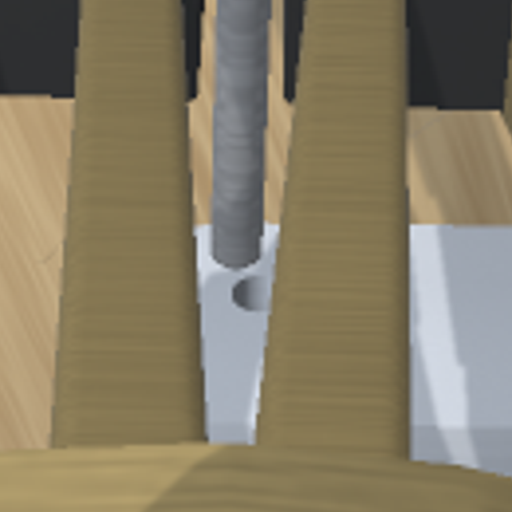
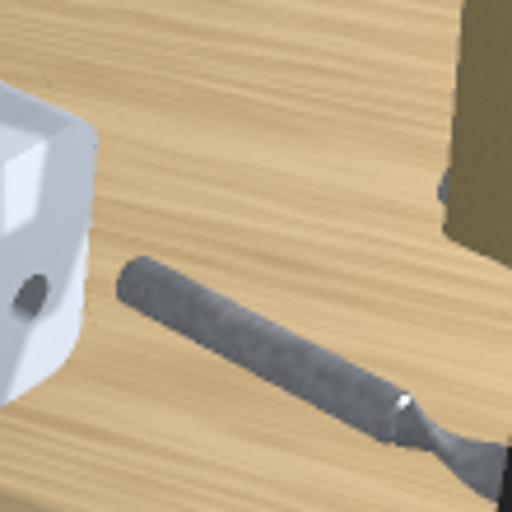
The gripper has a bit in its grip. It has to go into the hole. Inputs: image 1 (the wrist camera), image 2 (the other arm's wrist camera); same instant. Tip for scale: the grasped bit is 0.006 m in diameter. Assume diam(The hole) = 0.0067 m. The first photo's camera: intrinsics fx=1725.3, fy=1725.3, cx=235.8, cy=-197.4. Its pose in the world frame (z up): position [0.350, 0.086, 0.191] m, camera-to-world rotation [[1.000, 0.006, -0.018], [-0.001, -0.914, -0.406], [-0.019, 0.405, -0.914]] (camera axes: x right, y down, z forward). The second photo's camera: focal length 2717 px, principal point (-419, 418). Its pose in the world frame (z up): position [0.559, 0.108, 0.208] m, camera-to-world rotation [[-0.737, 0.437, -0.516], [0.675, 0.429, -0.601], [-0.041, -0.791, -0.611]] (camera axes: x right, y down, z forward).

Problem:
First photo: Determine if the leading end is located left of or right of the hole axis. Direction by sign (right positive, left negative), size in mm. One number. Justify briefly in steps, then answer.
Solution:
Leading end at (236, 255), hole at (258, 293)
Gap along the axis ≈ 11.9 mm
Pushed straight in, it lands at (236, 336)
Its miss has a component of 22.3 px left
Scale that way ≈ 8.3 px/mm
Offset = 22.3 / 8.3 = 2.7 mm
Answer: -2.7
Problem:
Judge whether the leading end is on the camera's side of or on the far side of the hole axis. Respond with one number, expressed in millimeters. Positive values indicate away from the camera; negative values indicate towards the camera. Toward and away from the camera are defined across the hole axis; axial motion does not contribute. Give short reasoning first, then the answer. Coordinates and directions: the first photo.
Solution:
The first photo: leading end at (236, 255), hole at (258, 293)
The second photo: leading end at (129, 277), hole at (29, 300)
Let g be the gap along the axis, d the offset away from the first photo's camera, and s the offset to the right in the first photo
s ≈ -2.7 mm
In the first photo it looks 4.2 mm out along the axis: 0.77 g + 0.64 d + 0.01 s = 4.2
In the second photo it looks -7.5 mm across the axis (down is positive): 0.74 d + 0.67 s = -7.5
Solving: g = 11.9 mm, d = -7.7 mm
Answer: -7.7
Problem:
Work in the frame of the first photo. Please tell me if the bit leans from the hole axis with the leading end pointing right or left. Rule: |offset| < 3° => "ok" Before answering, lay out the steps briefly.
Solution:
Leading end at (236, 255)
30 mm back along its center line: (242, 31)
If it were straight, that would be at (235, 32)
The difference has a component of 7.0 px right
At about 9.2 px/mm, that's 7.0 / 9.2 = 0.8 mm
Its tail end leans asin(0.8 / 30) = 2° that way, so its leading end points left
Answer: ok
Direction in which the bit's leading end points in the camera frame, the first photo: [-0.02, 0.92, 0.40]
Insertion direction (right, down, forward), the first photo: [0.00, 0.91, 0.41]
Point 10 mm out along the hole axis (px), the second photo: (96, 335)
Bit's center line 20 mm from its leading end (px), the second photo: (272, 352)
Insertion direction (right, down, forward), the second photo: [-0.67, -0.43, 0.60]
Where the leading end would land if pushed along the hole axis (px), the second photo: (48, 236)
